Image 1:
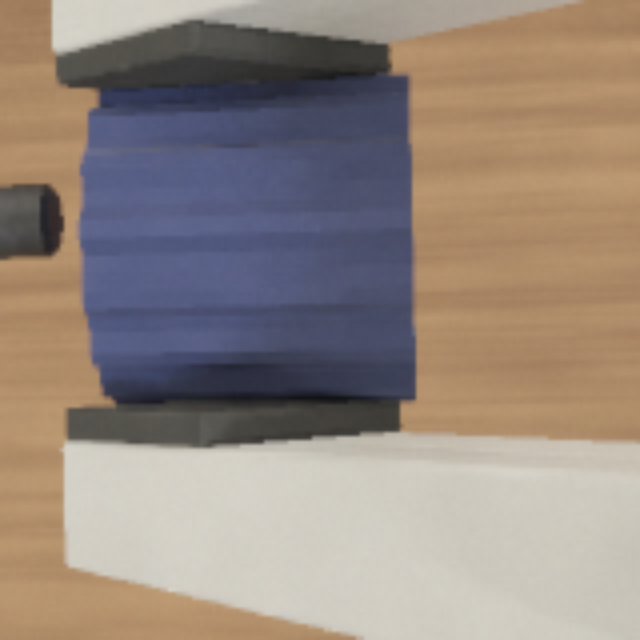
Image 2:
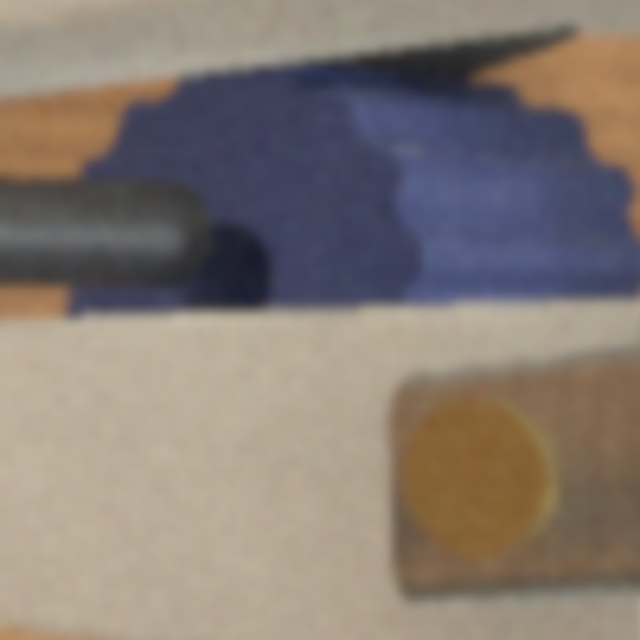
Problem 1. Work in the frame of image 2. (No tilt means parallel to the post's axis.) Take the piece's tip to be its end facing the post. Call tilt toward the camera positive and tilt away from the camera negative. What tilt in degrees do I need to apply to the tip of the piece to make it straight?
-2°
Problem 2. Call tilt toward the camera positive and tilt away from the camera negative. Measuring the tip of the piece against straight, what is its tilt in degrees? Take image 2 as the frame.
+2°
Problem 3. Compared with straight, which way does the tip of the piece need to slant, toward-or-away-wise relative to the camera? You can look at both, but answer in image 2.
Away from the camera
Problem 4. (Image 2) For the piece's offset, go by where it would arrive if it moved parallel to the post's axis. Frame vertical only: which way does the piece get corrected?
Toward the top
